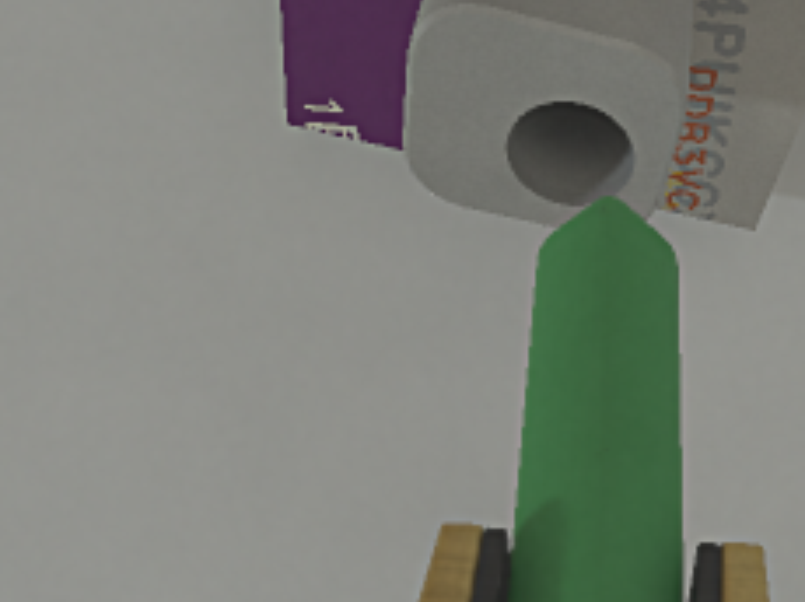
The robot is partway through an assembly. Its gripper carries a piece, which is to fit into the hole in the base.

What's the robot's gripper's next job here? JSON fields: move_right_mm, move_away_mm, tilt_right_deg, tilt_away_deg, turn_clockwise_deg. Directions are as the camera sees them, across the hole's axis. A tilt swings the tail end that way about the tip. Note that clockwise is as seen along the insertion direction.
{"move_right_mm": -6.2, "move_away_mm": 4.5, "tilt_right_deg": -3, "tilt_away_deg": 1, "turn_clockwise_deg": 0}
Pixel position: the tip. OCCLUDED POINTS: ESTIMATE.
(609, 211)
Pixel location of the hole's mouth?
(570, 156)
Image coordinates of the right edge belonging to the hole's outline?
(634, 166)
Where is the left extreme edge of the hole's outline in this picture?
(506, 145)
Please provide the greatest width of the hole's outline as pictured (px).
130 px
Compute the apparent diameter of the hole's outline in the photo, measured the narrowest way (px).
102 px
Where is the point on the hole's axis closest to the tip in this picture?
(560, 229)
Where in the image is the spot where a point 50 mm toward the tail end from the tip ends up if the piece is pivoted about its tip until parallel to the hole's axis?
(574, 537)
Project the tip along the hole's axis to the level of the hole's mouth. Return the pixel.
(617, 137)
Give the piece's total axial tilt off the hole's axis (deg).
3 deg
